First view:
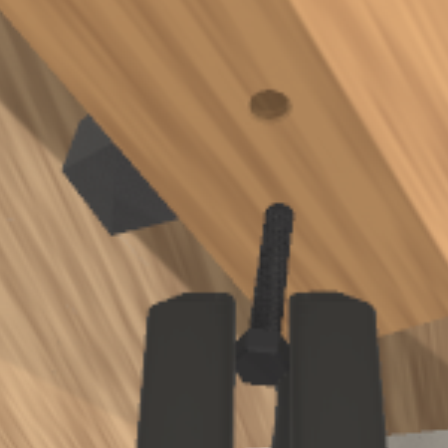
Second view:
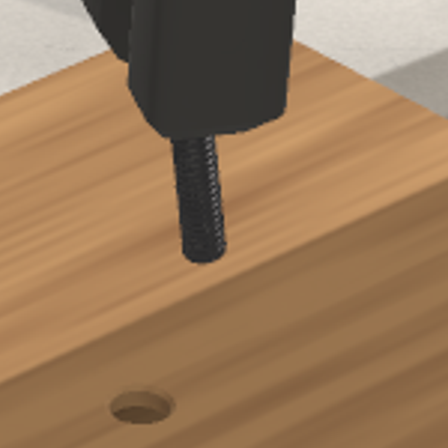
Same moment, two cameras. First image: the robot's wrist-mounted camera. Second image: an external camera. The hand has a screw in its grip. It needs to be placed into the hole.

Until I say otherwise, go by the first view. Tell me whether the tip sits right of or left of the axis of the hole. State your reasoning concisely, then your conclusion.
Tip at (279, 213), hole at (269, 107)
Gap along the axis ≈ 11.3 mm
Pushed straight in, it lands at (278, 135)
Its miss has a component of 9.0 px right
Scale that way ≈ 9.36 px/mm
Offset = 9.0 / 9.36 = 1.0 mm
So: Right
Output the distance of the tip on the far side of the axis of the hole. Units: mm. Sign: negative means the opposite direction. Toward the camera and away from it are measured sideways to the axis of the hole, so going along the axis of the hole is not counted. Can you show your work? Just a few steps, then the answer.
The first view: tip at (279, 213), hole at (269, 107)
The second view: tip at (204, 251), hole at (139, 404)
Let g be the gap along the axis, d the offset away from the first view's camera, and s the offset to the right in the first view
s ≈ 1.0 mm
In the first view it looks 10.8 mm out along the axis: 0.68 g + 0.73 d = 10.8
In the second view it looks 3.7 mm across the axis (right is positive): 0.95 d - 0.3 s = 3.7
Solving: g = 11.4 mm, d = 4.2 mm
So: 4.2
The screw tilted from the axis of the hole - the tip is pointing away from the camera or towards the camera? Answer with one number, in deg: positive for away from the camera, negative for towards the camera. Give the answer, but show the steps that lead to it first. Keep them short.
If it were straight, the screw would be seen about 48° from end-on
It's seen about 39° from end-on
Its rear end leans 48 - 39 = 9° towards the camera, so its tip points away from the camera
So: 9
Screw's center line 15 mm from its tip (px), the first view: (266, 316)
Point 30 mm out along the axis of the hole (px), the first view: (270, 342)
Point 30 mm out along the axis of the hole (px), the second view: (163, 20)
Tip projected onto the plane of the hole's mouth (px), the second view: (194, 388)
